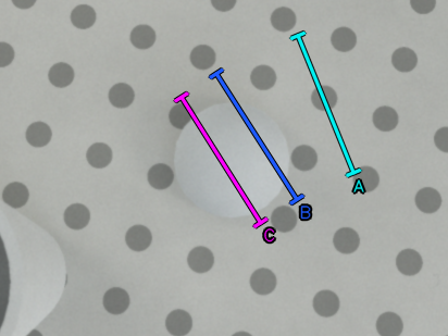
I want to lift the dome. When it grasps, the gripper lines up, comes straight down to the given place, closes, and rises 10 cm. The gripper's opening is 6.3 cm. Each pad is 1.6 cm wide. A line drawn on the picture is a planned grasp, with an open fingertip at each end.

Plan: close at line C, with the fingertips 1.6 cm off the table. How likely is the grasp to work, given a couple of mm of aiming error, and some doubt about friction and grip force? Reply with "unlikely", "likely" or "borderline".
unlikely
